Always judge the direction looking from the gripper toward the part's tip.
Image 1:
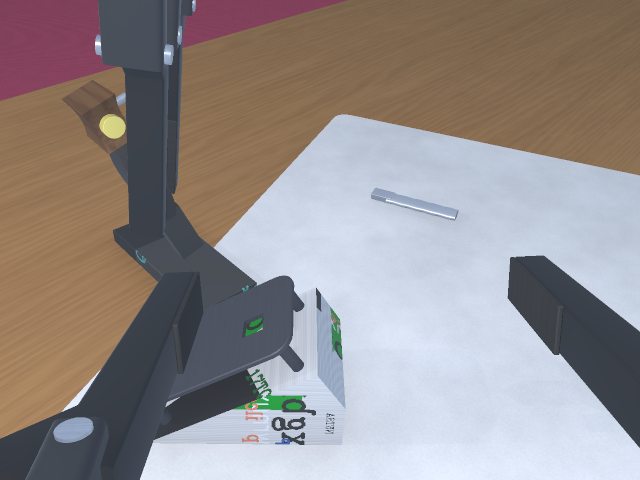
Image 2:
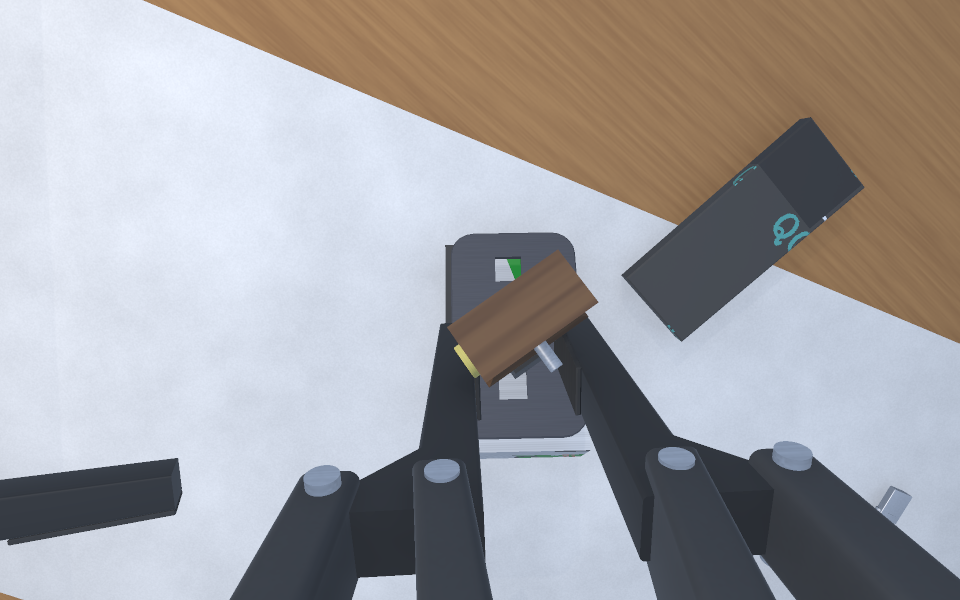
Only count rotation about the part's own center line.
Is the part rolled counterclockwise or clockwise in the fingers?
Counterclockwise
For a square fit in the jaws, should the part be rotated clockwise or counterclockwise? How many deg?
Clockwise, 32.3°
